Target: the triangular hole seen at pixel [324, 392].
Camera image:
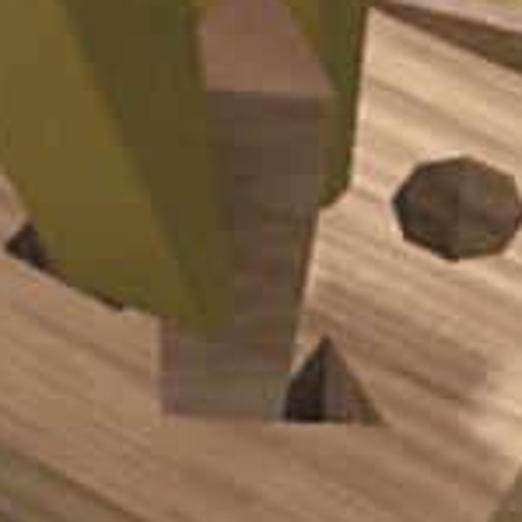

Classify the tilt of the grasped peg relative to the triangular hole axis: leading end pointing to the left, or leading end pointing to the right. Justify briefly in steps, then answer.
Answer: Leading end at (223, 386)
50 mm back along its center line: (242, 150)
If it were straight, that would be at (199, 58)
The difference has a component of 42.1 px to the right
At about 12.03 px/mm, that's 42.1 / 12.03 = 3.5 mm
Its upper end leans asin(3.5 / 50) = 4° that way, so its leading end points to the left
=> Left
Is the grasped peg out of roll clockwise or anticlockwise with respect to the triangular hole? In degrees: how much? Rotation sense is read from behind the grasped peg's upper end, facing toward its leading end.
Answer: 0°
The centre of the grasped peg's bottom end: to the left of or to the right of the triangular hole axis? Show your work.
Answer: Leading end at (223, 386), triangular hole at (324, 392)
Gap along the axis ≈ 1.8 mm
Pushed straight in, it lands at (223, 395)
Its miss has a component of 101.2 px to the left
Scale that way ≈ 8.85 px/mm
Offset = 101.2 / 8.85 = 11.4 mm
=> Left
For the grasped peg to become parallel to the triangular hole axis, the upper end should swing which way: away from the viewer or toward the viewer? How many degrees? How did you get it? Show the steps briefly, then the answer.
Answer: If it were straight, the grasped peg would be seen about 34° from end-on
It's seen about 23° from end-on
Its upper end leans 34 - 23 = 11° toward the viewer, so its leading end points away from the viewer
=> Away, 11°
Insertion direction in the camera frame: [-0.01, 0.47, 0.88]
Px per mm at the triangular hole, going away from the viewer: 7.4
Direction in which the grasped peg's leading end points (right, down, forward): [-0.08, 0.30, 0.95]
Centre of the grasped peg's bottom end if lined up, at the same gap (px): (325, 384)
